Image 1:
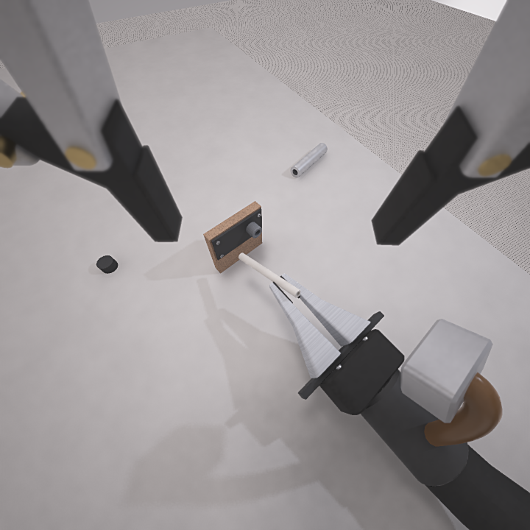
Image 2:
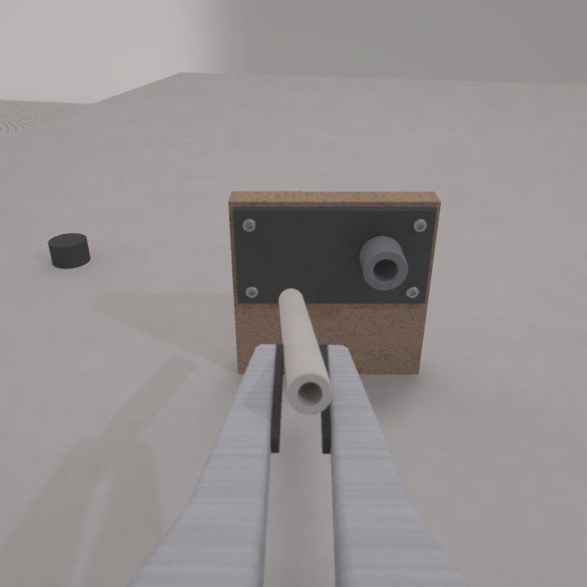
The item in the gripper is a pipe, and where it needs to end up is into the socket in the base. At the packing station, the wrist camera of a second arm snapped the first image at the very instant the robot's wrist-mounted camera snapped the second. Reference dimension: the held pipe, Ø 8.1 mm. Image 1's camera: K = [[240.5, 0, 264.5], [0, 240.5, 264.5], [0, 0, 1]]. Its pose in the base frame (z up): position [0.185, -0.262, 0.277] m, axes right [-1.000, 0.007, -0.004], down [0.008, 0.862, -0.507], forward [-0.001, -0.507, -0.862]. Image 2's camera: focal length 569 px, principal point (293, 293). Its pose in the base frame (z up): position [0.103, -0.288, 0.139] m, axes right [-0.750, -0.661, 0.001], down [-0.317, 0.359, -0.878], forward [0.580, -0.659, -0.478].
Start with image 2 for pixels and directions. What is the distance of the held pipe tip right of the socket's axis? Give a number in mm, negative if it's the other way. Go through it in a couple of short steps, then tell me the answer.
Tip at (291, 300), socket at (385, 271)
Gap along the axis ≈ 8.4 mm
Pushed straight in, it lands at (291, 288)
Its miss has a component of 96.1 px left
Scale that way ≈ 2.97 px/mm
Offset = 96.1 / 2.97 = 32.4 mm
Final answer: -32.4
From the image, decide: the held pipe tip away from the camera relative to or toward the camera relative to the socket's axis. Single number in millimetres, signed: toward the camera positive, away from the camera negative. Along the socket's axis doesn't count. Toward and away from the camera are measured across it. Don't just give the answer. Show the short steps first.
Image 2: tip at (291, 300), socket at (385, 271)
Image 1: tip at (241, 256), socket at (257, 233)
Let g be the gap along the axis, d the offset away from image 2's camera, and s the offset to the right in image 2
s ≈ -32.4 mm
In image 2 it looks -0.1 mm out along the axis: 0.47 g + 0.87 d + 0.16 s = -0.1
In image 1 it looks 3.6 mm out along the axis: 0.88 g + 0.46 d + 0.14 s = 3.6
Solving: g = 8.6 mm, d = 1.2 mm
Final answer: -1.2
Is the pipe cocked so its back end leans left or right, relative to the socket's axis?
Right
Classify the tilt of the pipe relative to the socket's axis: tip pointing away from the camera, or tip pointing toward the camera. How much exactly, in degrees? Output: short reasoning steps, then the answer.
Tip at (291, 300)
50 mm back along its center line: (299, 341)
If it were straight, that would be at (289, 398)
The difference has a component of 49.4 px toward the camera
At about 3.33 px/mm, that's 49.4 / 3.33 = 14.8 mm
Its back end leans asin(14.8 / 50) = 17° that way, so its tip points away from the camera
Final answer: Away, 17°
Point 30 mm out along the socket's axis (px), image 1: (275, 249)
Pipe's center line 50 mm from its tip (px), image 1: (271, 276)
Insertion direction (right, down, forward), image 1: [-0.67, -0.64, 0.38]
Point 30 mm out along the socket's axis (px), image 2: (400, 317)
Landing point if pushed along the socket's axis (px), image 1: (236, 251)
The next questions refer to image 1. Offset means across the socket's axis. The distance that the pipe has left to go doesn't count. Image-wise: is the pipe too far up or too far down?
Too far down
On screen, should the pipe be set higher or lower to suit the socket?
higher
